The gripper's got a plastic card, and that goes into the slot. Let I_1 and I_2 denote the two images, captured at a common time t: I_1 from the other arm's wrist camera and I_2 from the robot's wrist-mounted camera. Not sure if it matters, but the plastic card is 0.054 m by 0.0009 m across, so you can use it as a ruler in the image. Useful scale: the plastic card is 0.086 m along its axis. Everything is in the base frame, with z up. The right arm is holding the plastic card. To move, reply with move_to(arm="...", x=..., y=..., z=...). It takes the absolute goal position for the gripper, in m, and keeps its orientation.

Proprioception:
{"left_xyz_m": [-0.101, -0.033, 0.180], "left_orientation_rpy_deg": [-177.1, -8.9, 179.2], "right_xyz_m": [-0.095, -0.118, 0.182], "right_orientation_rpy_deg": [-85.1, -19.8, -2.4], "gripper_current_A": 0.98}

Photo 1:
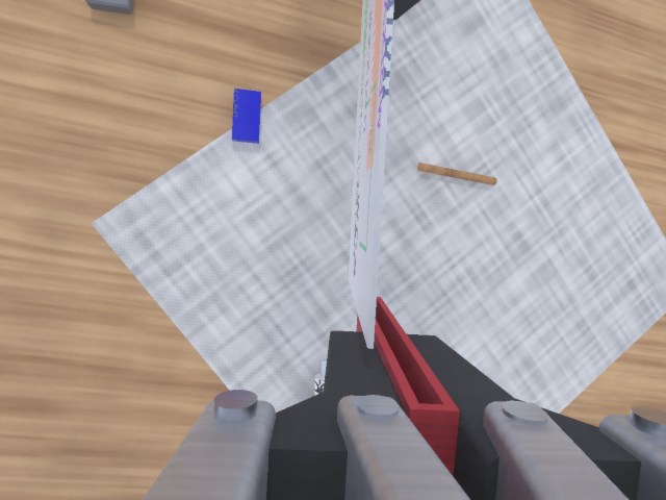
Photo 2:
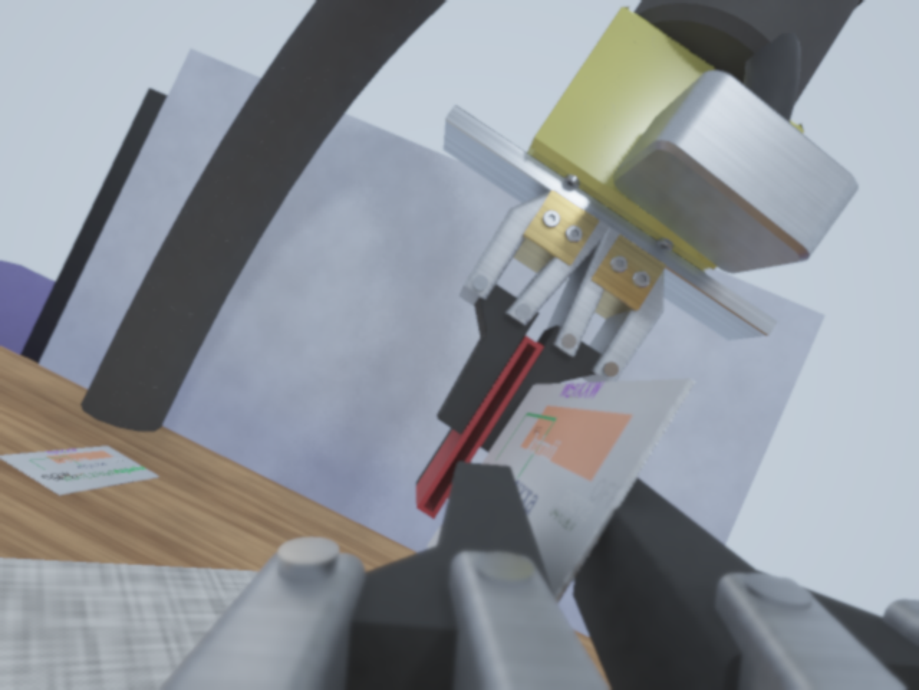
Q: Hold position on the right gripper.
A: move_to(arm="right", x=-0.095, y=-0.118, z=0.182)
